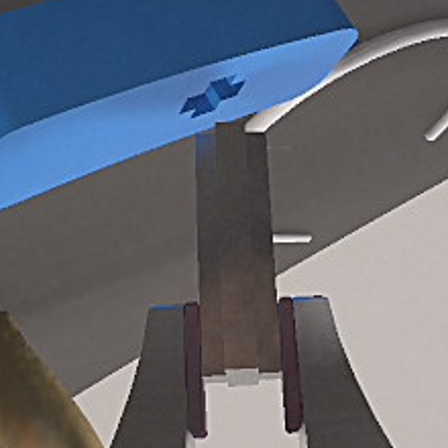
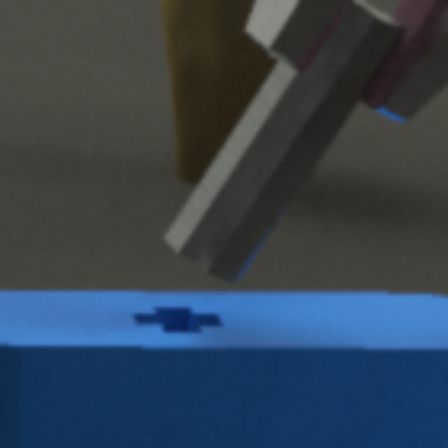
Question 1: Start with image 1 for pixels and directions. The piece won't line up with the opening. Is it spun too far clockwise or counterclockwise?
It's spun 20° too far counterclockwise.

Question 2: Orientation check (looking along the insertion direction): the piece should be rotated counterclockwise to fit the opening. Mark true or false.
False

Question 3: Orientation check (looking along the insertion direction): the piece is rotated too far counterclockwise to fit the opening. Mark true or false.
True

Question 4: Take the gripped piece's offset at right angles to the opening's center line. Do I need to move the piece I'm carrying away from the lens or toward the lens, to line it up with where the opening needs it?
I need to move it away from the lens.

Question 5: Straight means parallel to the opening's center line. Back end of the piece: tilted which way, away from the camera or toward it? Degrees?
Toward the camera, 18°

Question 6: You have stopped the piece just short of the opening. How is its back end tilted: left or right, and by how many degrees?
Left, 23°

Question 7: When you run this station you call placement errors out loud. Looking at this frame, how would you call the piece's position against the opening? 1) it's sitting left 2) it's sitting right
1

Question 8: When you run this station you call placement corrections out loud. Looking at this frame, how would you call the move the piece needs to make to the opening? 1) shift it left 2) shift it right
2
